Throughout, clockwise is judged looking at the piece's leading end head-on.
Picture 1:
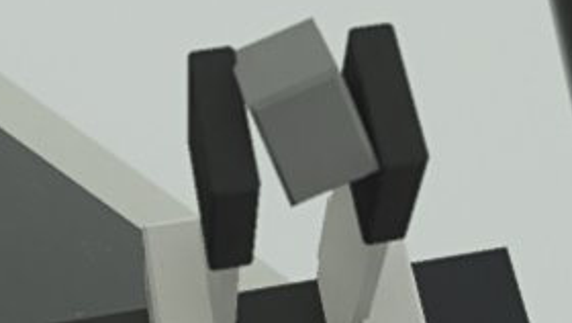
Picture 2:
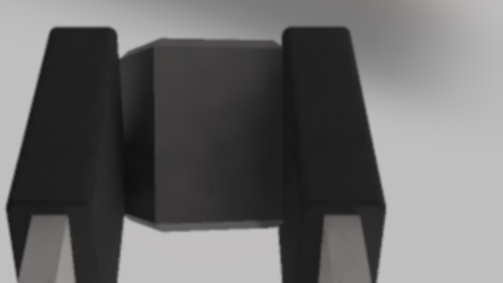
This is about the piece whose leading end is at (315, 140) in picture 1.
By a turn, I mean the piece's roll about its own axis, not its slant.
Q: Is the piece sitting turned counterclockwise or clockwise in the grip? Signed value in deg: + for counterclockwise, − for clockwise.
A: +17
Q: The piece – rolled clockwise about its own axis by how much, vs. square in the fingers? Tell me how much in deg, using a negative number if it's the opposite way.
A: -17
